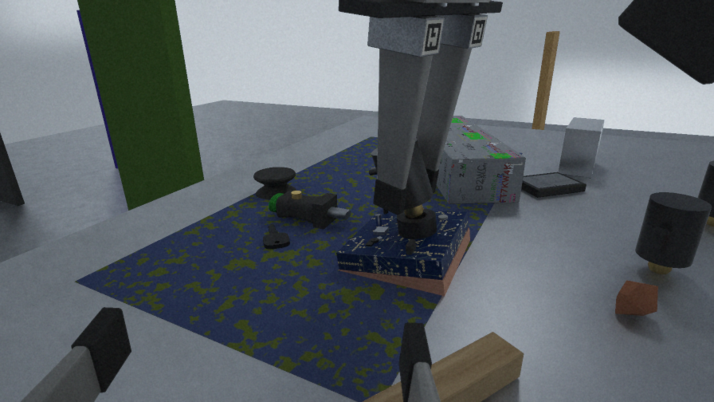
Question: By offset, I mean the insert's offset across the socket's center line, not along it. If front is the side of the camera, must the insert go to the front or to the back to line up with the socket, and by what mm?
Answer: To the back, 3 mm.
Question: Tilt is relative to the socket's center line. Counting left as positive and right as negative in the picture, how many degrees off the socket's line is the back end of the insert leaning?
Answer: 10°
